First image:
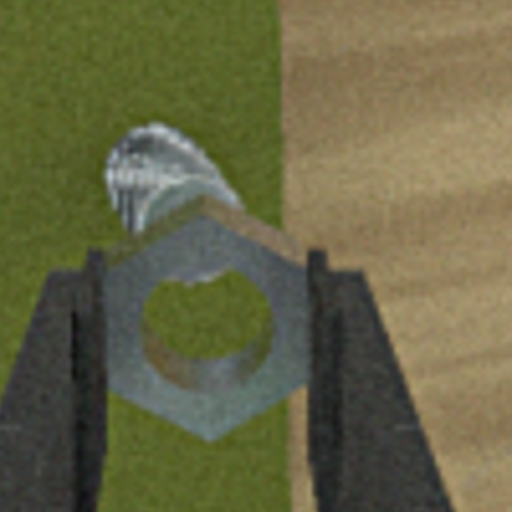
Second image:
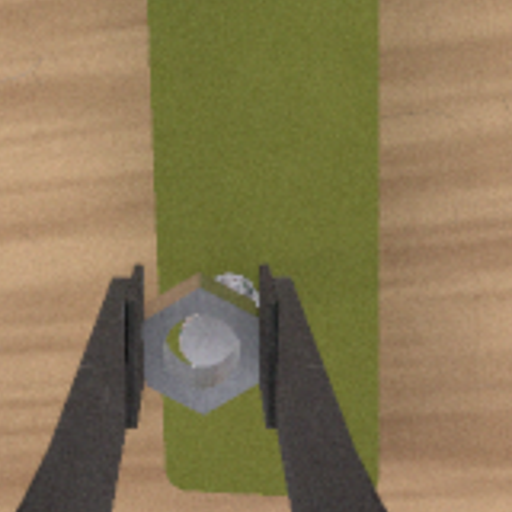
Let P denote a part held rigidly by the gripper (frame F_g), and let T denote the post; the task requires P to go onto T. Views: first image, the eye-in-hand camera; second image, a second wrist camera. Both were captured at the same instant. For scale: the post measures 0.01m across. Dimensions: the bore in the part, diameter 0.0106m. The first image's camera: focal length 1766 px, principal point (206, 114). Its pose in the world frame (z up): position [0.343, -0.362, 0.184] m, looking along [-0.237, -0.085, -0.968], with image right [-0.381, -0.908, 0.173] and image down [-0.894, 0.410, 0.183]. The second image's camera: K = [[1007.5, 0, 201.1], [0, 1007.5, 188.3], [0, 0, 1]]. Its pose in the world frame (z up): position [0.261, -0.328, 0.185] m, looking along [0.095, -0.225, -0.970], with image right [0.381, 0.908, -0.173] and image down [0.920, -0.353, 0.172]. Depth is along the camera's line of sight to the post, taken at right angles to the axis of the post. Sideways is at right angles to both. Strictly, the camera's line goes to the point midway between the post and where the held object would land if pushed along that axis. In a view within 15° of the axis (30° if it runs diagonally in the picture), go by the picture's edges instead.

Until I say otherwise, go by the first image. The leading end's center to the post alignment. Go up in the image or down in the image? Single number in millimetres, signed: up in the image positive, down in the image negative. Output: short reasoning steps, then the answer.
Leading end at (206, 298), post at (192, 230)
Gap along the axis ≈ 7.3 mm
Pushed straight on, it lands at (192, 274)
Its miss has a component of 44.2 px down in the image
Scale that way ≈ 11.14 px/mm
Offset = 44.2 / 11.14 = 4.0 mm
=> 4.0
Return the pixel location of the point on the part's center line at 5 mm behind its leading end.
(206, 316)
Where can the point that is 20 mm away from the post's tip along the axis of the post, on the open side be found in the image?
(235, 295)
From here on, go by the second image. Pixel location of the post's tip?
(209, 342)
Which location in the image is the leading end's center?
(201, 332)
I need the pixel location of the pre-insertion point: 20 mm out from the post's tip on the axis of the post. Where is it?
(185, 389)
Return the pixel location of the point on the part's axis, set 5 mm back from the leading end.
(201, 343)
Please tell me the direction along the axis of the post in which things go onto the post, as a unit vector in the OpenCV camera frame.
[0.17, -0.17, 0.97]
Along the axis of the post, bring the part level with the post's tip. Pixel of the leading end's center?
(209, 317)
